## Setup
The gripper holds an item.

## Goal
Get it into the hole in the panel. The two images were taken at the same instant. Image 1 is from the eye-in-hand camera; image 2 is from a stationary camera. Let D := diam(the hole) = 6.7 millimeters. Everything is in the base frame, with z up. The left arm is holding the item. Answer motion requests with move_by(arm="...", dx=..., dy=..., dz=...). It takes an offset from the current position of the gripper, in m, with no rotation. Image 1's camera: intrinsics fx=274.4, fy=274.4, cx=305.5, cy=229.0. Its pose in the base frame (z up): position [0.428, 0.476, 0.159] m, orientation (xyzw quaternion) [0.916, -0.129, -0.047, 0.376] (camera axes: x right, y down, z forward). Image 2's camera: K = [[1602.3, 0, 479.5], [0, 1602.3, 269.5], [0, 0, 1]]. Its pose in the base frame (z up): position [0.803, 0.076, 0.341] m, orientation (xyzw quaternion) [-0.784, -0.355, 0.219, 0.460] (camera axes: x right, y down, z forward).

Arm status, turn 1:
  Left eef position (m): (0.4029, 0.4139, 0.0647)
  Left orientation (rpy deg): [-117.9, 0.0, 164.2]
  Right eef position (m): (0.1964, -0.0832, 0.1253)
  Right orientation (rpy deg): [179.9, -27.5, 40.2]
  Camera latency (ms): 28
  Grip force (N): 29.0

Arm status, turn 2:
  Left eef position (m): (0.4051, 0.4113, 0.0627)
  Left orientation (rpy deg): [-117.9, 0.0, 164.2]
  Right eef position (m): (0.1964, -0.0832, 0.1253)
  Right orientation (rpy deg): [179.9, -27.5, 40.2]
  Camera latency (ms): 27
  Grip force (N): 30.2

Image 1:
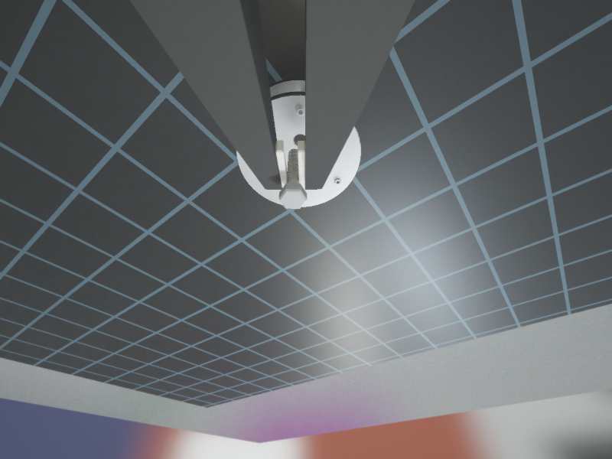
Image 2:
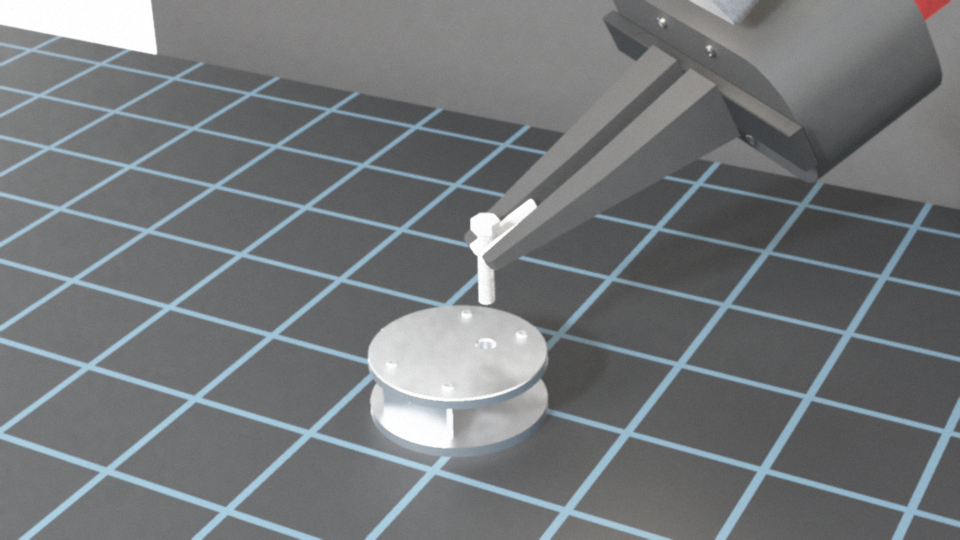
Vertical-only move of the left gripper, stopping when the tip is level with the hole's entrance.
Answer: move_by(arm="left", dx=0.0000, dy=0.0000, dz=-0.0171)
